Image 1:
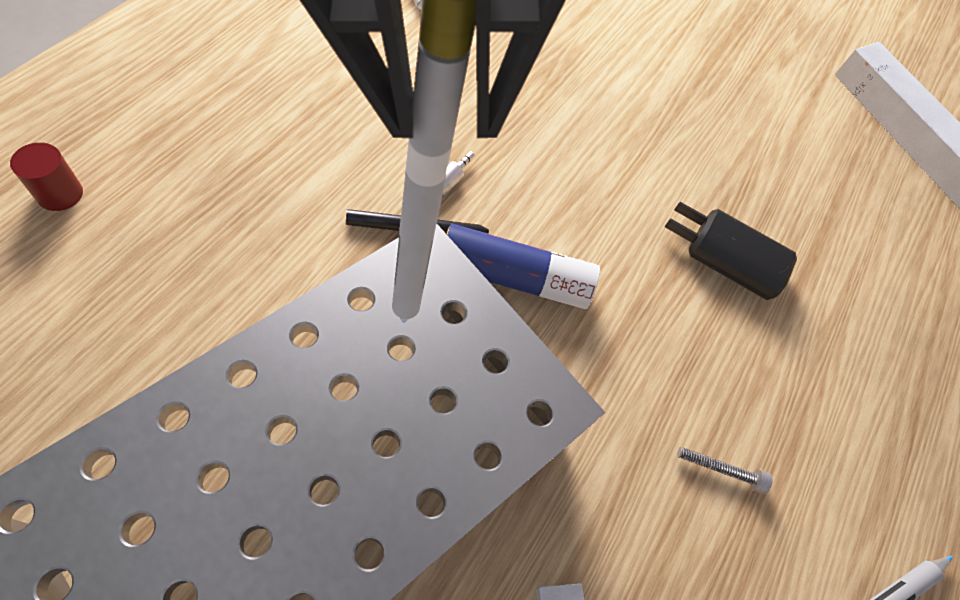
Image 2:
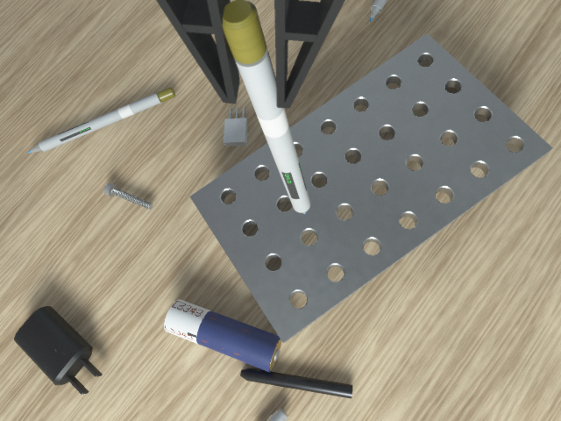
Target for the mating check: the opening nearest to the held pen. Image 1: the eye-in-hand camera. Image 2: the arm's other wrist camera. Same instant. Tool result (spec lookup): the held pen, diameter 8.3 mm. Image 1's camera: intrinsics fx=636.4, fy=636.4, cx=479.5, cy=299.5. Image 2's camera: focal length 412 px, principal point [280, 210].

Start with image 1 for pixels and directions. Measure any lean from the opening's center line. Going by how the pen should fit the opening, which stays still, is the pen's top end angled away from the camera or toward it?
The top end is angled 2.3 degrees toward the camera.
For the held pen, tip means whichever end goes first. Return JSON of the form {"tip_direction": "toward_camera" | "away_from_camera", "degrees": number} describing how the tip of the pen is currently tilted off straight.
{"tip_direction": "away_from_camera", "degrees": 2.3}
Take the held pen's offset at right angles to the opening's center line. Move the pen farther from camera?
Yes
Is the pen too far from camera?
No
